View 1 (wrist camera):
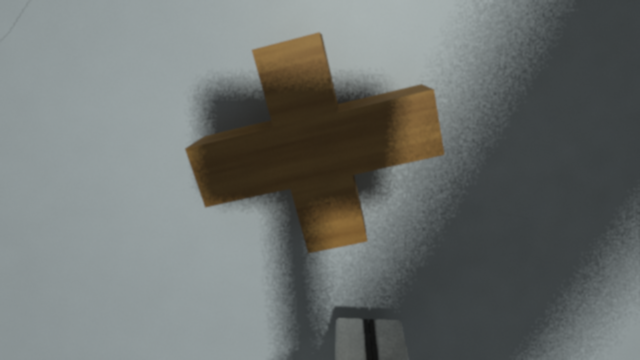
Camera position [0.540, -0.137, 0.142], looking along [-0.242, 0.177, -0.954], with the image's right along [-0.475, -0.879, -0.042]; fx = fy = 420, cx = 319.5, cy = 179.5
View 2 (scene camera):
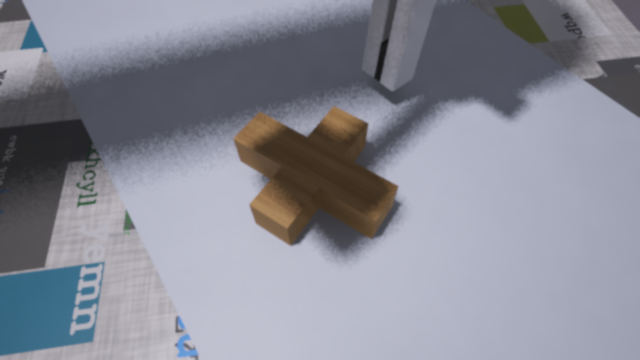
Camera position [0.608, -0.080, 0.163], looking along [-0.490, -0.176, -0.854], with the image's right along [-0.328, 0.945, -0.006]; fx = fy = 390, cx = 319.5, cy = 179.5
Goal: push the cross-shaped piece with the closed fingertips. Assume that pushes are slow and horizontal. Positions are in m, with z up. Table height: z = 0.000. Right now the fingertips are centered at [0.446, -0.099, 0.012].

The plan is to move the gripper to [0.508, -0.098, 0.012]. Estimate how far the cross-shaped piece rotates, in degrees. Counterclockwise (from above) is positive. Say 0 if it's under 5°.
-23

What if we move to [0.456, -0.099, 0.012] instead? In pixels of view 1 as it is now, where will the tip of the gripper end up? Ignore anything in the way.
[355, 316]
